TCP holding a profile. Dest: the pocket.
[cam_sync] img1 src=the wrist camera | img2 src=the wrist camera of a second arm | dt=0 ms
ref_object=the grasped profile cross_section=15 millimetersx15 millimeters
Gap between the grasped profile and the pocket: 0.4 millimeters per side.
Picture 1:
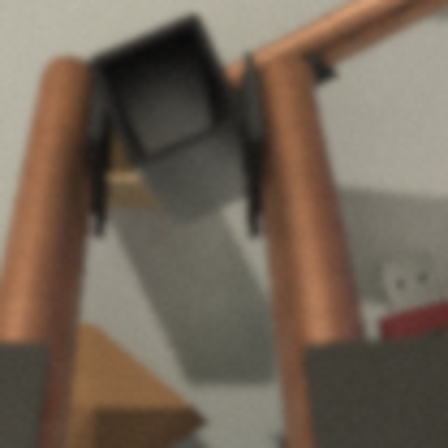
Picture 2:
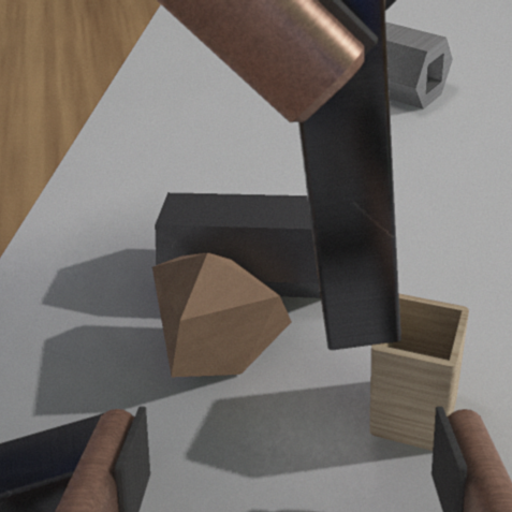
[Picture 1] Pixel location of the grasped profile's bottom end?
[196, 178]

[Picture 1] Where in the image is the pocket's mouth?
[138, 137]

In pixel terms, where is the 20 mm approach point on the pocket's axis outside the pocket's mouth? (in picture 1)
[134, 111]

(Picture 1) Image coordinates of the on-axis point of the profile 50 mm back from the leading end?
[182, 138]

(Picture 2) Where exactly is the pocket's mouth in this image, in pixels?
[421, 327]

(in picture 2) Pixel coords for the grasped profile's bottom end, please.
[359, 321]

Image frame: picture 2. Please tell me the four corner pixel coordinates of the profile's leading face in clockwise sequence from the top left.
[321, 303], [389, 294], [402, 341], [327, 351]

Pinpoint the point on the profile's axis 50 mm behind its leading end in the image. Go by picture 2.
[339, 100]

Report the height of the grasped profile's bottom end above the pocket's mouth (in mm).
10.3 mm

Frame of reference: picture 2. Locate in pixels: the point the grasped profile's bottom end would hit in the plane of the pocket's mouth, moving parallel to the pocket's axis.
[359, 354]

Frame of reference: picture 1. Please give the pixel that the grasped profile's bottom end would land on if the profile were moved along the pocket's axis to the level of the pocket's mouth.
[195, 189]

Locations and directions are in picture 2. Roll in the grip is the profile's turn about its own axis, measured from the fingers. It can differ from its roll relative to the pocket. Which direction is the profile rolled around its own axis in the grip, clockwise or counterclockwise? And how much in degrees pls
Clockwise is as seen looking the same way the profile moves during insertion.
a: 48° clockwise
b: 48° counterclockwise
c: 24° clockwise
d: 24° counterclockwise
d

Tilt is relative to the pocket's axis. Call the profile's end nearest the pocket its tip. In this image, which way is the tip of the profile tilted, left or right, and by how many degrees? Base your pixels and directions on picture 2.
Right, 4 degrees

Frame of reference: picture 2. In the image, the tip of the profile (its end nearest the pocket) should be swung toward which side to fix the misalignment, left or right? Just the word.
left

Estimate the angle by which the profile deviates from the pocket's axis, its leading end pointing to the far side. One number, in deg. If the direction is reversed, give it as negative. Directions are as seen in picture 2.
-4

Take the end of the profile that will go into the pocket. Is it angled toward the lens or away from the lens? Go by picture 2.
Toward the lens

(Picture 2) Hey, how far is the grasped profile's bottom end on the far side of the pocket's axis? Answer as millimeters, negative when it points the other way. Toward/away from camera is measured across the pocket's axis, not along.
-9.1

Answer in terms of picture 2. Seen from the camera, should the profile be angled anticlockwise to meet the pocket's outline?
No
